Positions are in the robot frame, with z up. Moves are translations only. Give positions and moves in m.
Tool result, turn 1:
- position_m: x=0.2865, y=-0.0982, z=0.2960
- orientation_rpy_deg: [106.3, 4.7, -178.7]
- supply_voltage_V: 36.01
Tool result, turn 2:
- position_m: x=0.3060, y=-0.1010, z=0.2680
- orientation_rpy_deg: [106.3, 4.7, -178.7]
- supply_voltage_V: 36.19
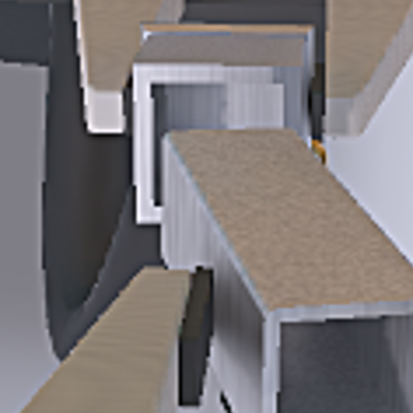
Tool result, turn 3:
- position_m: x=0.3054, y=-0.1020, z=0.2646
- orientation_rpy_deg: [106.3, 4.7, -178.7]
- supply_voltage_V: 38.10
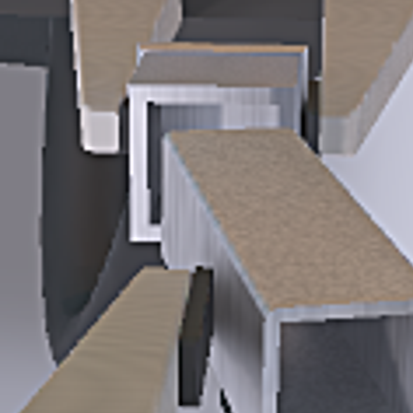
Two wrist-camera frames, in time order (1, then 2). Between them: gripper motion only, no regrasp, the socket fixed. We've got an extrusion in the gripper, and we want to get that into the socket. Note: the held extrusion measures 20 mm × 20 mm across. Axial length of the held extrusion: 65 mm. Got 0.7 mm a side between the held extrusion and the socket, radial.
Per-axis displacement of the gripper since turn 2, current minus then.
x=-0.0006, y=-0.0010, z=-0.0034
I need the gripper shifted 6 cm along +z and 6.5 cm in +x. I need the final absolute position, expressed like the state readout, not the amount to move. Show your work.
Now at x=0.3054, y=-0.1020, z=0.2646
Move by x=0.0650, y=0.0000, z=0.0600
x: 0.3054 + 0.0650 = 0.3704
y: -0.1020 + 0.0000 = -0.1020
z: 0.2646 + 0.0600 = 0.3246
Answer: x=0.3704, y=-0.1020, z=0.3246
